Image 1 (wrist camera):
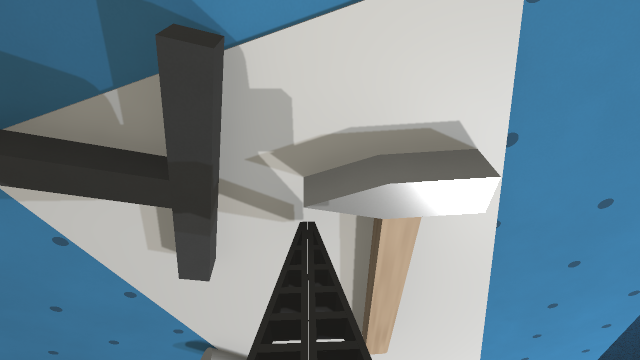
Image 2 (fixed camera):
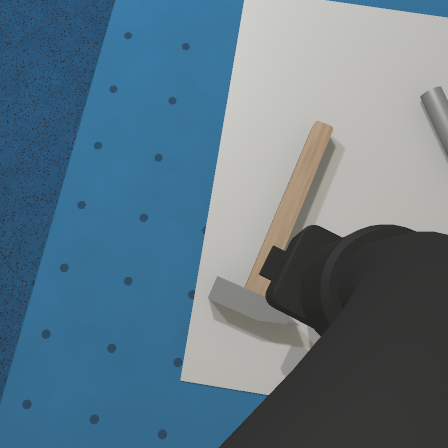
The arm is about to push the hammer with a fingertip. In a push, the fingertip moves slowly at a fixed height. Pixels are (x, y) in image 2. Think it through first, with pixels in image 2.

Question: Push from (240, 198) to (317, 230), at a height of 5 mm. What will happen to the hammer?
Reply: Center of mass: (252, 290)
Looking along the push, its line passes 72 mm left of the center of mass.
Pushing on the left turns it clockwise.
Answer: It slides, and turns clockwise by about 30° (seen from above).
